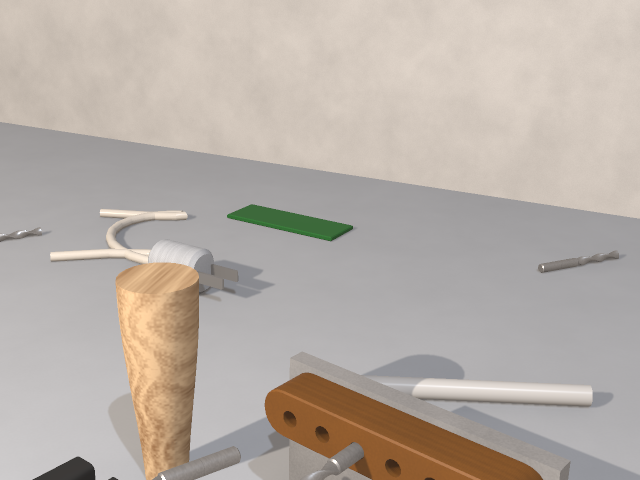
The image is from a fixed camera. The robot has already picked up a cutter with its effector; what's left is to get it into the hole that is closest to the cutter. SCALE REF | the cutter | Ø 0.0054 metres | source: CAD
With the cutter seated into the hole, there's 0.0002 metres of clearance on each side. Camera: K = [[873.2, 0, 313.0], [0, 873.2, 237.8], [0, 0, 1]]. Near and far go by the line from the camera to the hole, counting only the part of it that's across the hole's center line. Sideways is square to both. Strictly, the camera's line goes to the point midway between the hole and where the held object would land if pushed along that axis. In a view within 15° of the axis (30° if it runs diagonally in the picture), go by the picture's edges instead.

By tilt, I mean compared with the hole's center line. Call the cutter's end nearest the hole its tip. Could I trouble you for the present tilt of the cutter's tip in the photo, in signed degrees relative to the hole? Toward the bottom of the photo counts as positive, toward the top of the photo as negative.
+10°
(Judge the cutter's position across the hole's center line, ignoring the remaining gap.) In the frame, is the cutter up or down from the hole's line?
It's down from the line in the frame.
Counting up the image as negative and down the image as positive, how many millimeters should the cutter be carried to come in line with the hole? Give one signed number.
-0.7 mm
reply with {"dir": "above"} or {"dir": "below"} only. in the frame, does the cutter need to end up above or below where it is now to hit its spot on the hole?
{"dir": "above"}
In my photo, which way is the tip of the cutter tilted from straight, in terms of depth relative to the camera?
Toward the camera
